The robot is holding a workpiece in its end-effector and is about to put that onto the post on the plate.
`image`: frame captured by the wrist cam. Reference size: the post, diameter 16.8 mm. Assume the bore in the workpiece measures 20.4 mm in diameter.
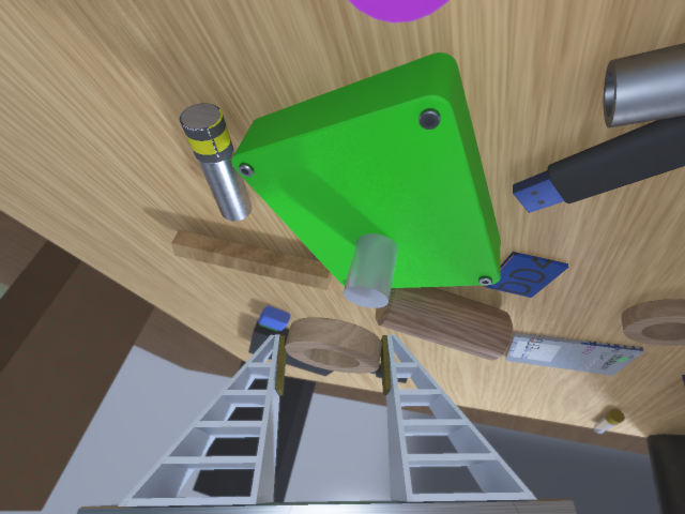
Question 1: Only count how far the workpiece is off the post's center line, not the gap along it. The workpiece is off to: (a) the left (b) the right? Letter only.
a

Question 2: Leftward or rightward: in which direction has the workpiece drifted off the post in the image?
Leftward

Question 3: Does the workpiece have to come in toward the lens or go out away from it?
in

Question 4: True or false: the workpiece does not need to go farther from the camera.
True

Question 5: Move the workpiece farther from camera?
No

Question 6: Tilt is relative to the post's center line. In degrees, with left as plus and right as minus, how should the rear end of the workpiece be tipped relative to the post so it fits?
+2.6°

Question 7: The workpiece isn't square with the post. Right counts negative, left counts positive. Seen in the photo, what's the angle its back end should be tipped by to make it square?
2.6°

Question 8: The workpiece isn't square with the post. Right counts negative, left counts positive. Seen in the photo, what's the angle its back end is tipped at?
-2.6°
